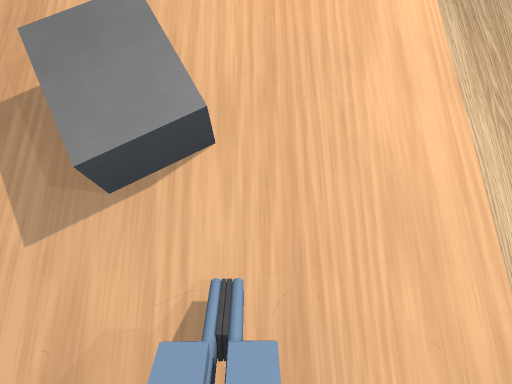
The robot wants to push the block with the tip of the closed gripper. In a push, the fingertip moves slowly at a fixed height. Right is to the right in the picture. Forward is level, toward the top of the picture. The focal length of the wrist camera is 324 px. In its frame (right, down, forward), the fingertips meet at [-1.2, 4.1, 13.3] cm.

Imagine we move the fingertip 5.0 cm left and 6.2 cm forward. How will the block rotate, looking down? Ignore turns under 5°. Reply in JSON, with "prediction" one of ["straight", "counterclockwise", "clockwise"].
{"prediction": "clockwise"}
